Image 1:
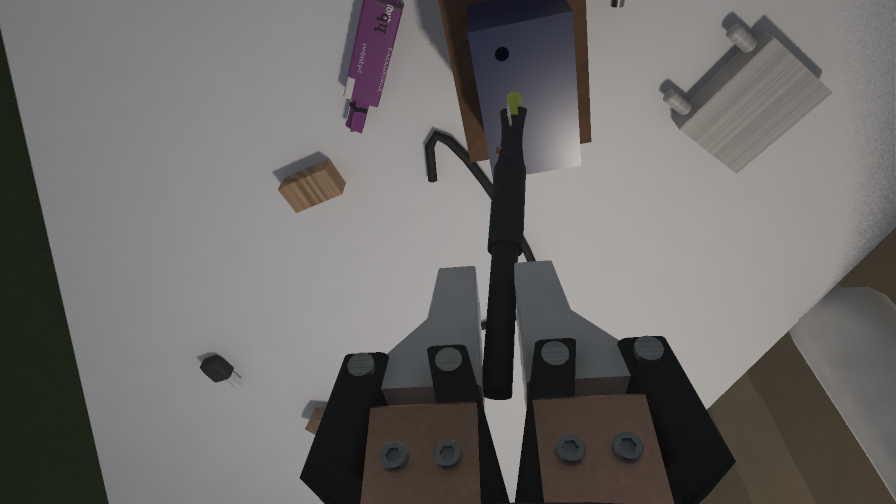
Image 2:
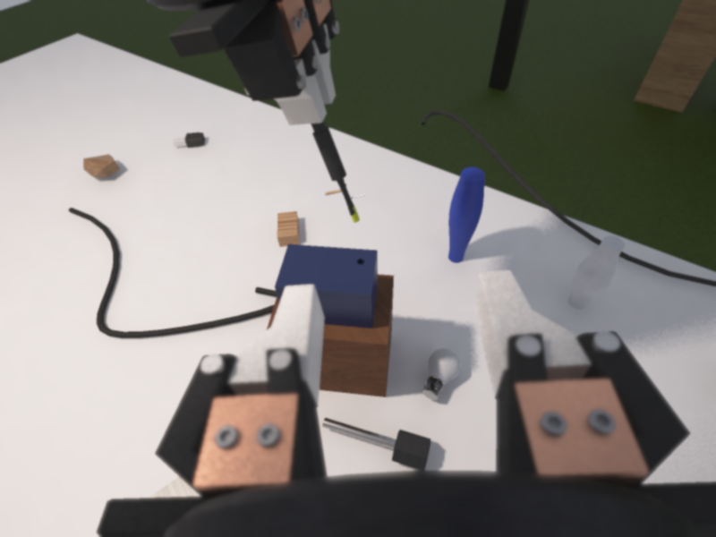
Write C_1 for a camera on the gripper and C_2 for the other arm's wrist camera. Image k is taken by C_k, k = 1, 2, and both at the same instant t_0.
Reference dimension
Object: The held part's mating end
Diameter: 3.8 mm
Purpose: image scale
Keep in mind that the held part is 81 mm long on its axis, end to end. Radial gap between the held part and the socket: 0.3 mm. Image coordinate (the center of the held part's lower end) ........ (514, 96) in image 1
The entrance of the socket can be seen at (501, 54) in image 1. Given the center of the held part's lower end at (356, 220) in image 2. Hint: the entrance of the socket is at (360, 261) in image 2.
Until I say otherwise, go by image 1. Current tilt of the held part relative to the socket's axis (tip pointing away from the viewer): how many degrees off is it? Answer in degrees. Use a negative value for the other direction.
-18
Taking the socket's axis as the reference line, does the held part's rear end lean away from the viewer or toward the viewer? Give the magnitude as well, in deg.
away, 18°
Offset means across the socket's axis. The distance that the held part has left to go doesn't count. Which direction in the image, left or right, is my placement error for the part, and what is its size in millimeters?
Right, 1.2 mm
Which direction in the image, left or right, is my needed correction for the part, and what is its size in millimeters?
Left, 1.2 mm
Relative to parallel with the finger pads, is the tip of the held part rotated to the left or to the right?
right
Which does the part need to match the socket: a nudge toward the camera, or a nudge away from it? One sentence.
It needs a nudge toward the camera.
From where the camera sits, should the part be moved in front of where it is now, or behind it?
in front
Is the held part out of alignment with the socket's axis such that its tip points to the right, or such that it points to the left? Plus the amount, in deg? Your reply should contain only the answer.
right, 10°
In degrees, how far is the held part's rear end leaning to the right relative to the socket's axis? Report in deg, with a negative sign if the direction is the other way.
-10
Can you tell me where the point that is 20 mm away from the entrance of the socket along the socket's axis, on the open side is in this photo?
(506, 76)
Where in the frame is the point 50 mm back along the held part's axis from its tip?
(504, 254)
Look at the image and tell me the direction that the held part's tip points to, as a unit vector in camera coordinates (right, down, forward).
[0.11, -0.84, 0.53]
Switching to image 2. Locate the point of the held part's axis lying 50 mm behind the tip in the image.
(319, 128)
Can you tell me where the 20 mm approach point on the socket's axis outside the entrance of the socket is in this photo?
(359, 236)
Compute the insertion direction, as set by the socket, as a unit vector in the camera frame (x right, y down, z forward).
[0.04, 0.64, 0.77]
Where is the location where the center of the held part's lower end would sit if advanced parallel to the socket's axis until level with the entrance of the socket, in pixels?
(359, 262)
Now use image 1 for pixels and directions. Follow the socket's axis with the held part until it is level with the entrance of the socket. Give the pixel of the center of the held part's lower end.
(506, 56)
